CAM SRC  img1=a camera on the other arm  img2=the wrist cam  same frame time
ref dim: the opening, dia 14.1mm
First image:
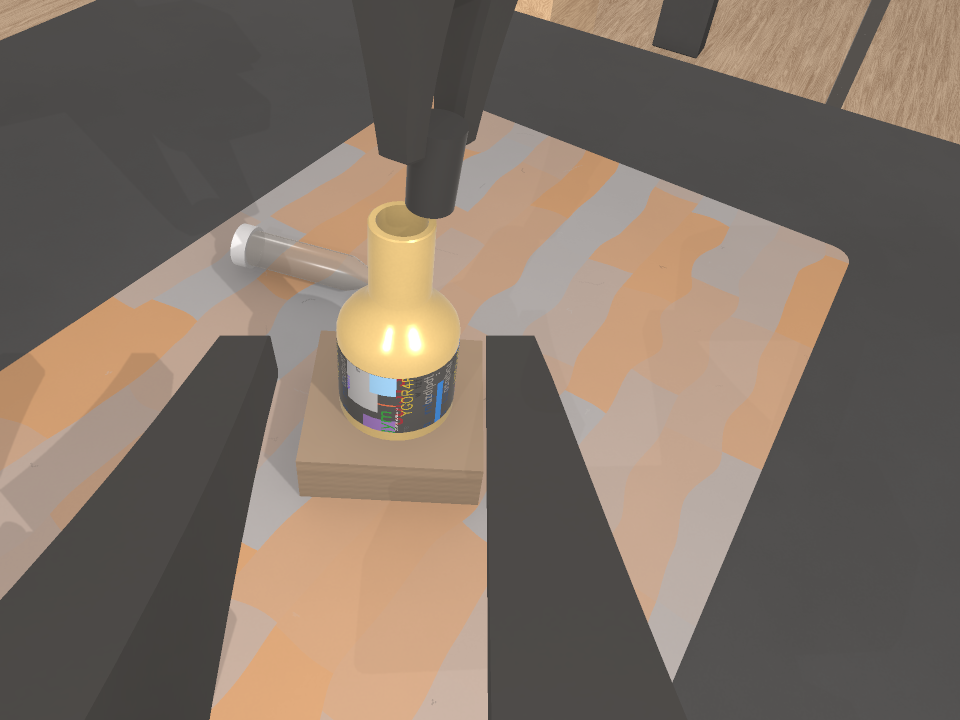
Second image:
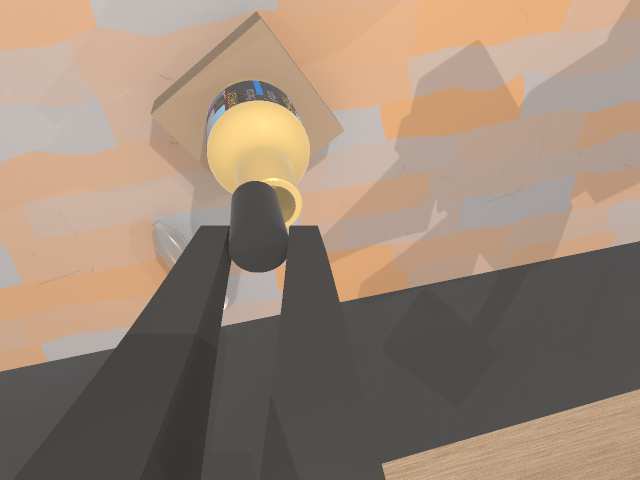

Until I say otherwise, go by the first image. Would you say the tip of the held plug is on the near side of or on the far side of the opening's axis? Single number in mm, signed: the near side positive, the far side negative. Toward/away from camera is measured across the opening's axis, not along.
-1.0
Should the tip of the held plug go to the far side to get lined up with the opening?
No
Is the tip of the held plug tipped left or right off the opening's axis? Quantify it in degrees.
3° left
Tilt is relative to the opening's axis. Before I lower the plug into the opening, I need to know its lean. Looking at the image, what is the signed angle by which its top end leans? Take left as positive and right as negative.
-3°
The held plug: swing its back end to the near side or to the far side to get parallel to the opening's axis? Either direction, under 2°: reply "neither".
neither
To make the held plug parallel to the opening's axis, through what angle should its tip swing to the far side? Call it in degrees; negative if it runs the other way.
+1
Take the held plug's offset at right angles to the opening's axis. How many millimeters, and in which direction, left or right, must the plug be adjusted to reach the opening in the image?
7.0 mm, left
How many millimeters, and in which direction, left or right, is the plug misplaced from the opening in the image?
7.0 mm, right
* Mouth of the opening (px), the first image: [402, 220]
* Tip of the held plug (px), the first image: [429, 204]
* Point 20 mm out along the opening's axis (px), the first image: [404, 154]
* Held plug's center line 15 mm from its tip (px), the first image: [435, 153]
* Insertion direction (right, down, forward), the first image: [-0.10, 0.69, 0.72]
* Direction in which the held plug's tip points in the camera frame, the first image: [-0.14, 0.70, 0.70]
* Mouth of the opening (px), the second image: [272, 207]
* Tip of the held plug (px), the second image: [255, 202]
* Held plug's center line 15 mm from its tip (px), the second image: [258, 230]
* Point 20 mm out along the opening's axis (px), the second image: [281, 245]
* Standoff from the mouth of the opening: 5.1 mm
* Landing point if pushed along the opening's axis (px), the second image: [253, 193]
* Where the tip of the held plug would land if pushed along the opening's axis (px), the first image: [429, 219]
